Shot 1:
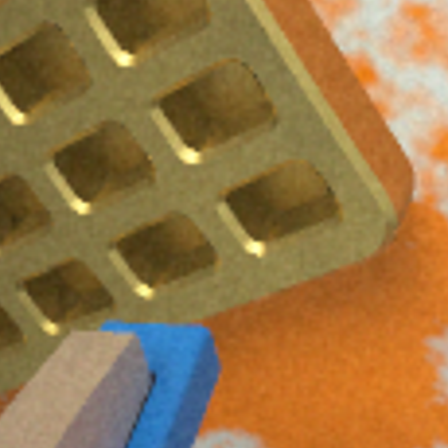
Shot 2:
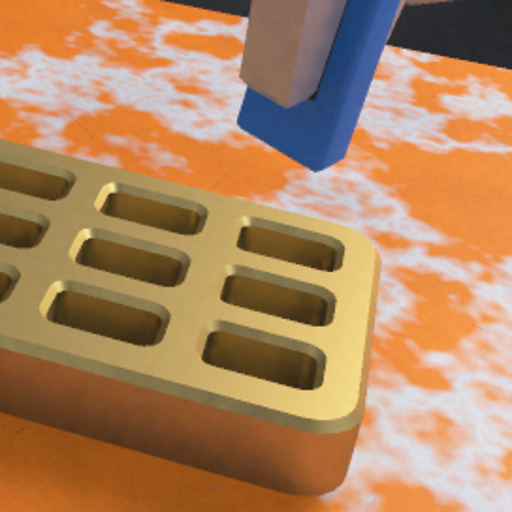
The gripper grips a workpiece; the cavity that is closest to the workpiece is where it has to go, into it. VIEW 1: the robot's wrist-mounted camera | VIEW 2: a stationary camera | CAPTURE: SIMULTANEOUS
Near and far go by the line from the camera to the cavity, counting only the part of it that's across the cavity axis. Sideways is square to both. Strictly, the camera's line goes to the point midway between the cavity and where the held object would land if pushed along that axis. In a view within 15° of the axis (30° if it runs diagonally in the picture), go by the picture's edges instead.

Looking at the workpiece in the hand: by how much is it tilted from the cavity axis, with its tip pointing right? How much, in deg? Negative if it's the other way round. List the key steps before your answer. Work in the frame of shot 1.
Tip at [163, 345]
10 mm back along its center line: [140, 397]
If it were straight, that would be at [133, 395]
The difference has a component of 6.8 px right
At about 8.13 px/mm, that's 6.8 / 8.13 = 0.8 mm
Its rear end leans asin(0.8 / 10) = 5° that way, so its tip points left
=> -5
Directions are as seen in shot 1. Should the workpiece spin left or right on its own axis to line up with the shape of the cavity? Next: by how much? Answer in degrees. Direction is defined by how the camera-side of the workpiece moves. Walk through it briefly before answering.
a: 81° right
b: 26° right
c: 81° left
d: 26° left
Across its tip, its midline runs from [115, 342] to [212, 347]
Matched to the cavity, that would run from [125, 360] to [202, 328]
So it's rolled about 26° right
=> d
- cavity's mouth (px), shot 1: [278, 208]
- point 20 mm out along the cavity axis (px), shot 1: [232, 287]
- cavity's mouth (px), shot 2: [261, 354]
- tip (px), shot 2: [288, 143]
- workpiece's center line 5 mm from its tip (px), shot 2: [298, 114]
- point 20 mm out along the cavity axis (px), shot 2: [287, 244]
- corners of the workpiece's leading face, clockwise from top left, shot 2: [238, 127], [263, 115], [339, 159], [315, 173]
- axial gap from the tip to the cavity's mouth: 34.8 mm
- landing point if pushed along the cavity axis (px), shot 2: [243, 338]
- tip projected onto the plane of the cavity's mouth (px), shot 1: [251, 200]
